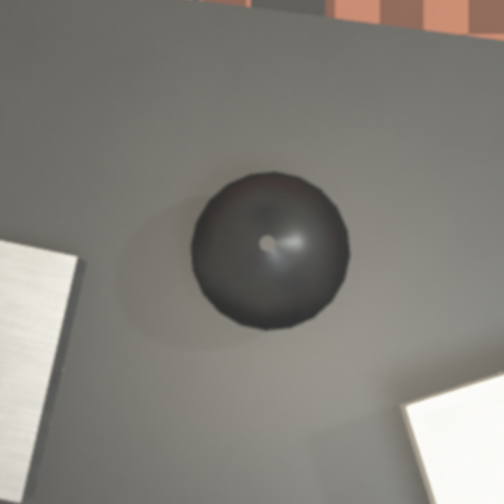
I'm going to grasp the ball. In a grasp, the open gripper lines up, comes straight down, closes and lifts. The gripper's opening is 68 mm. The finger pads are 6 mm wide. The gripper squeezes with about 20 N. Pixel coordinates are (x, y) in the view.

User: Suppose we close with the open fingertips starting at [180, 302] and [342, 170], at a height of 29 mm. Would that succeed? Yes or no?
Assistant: Yes
